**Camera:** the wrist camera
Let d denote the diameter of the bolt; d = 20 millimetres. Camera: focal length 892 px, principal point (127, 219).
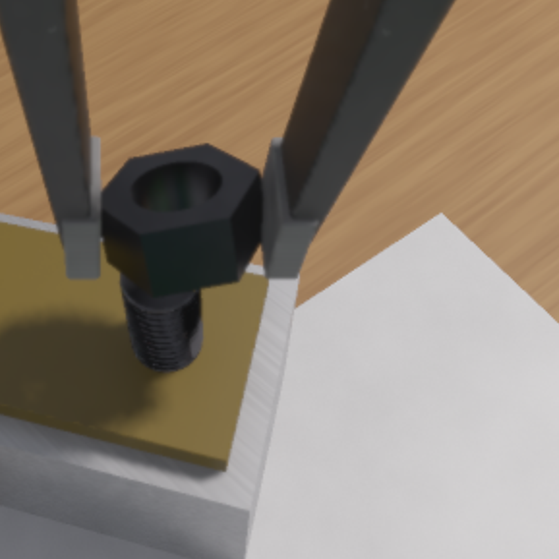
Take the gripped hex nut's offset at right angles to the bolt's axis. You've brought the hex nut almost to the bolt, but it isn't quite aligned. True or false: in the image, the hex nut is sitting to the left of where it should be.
False
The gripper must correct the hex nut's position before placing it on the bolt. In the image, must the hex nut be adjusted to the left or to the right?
To the left
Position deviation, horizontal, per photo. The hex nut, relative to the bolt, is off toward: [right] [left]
Right
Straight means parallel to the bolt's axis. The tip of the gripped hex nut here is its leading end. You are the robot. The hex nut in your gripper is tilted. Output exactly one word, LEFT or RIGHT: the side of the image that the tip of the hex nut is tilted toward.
RIGHT
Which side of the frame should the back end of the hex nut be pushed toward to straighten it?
Right
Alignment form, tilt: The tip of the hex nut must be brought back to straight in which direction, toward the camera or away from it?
The tip must be brought back 24° away from the camera.
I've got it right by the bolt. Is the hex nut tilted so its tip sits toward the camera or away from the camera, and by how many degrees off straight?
Tip toward the camera, 24°
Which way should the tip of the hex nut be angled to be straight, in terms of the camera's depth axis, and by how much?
Away from the camera, 24°
